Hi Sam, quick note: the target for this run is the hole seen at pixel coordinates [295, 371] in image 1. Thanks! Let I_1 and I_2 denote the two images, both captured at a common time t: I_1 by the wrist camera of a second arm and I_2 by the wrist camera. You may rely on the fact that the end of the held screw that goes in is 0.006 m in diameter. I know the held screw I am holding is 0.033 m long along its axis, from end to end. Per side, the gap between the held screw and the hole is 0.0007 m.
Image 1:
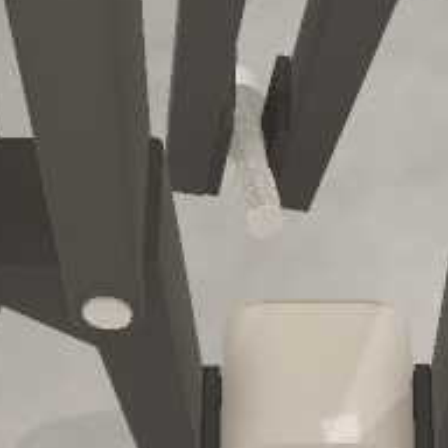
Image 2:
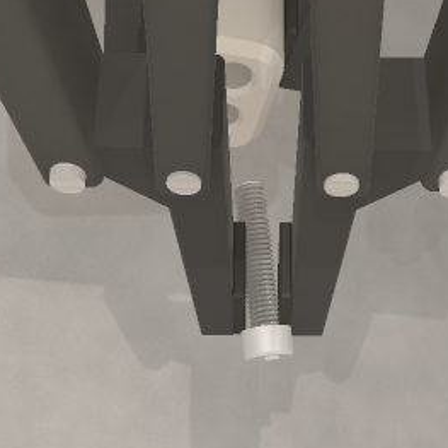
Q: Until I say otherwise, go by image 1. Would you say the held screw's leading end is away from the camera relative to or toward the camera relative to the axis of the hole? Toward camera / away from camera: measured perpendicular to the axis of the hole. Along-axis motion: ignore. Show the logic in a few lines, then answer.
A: Image 1: tip at (264, 223), hole at (295, 371)
Image 2: tip at (249, 186), hole at (220, 118)
Let g be the gap along the axis, d the offset away from image 1's camera, and s the offset to the right in image 1
s ≈ -4.8 mm
In image 1 it looks 21.1 mm out along the axis: 0.86 g - 0.52 d - 0.01 s = 21.1
In image 2 it looks 11.9 mm out along the axis: 0.78 g + 0.62 d - 0.08 s = 11.9
Solving: g = 20.3 mm, d = -6.9 mm
So: Toward

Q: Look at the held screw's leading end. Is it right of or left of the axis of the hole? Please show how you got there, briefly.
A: Tip at (264, 223), hole at (295, 371)
Gap along the axis ≈ 20.3 mm
Pushed straight in, it lands at (262, 343)
Its miss has a component of 33.3 px left
Scale that way ≈ 6.99 px/mm
Offset = 33.3 / 6.99 = 4.8 mm
So: Left

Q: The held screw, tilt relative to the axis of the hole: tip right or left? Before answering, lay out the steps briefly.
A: Tip at (264, 223)
20 mm back along its center line: (244, 139)
If it were straight, that would be at (266, 113)
The difference has a component of 22.3 px left
At about 6.53 px/mm, that's 22.3 / 6.53 = 3.4 mm
Its back end leans asin(3.4 / 20) = 10° that way, so its tip points right
So: Right

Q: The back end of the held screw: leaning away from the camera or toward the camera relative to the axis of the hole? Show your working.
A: Tip at (264, 223)
20 mm back along its center line: (244, 139)
If it were straight, that would be at (266, 113)
The difference has a component of 22.3 px away from the camera
At about 4.73 px/mm, that's 22.3 / 4.73 = 4.7 mm
Its back end leans asin(4.7 / 20) = 14° that way, so its tip points toward the camera
So: Away
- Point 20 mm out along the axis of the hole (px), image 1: (296, 255)
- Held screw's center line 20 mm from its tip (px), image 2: (261, 290)
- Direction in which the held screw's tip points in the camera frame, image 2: [-0.12, -0.99, 0.08]
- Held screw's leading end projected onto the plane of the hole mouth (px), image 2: (250, 98)

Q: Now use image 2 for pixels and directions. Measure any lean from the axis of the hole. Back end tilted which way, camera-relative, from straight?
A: Away from the camera.
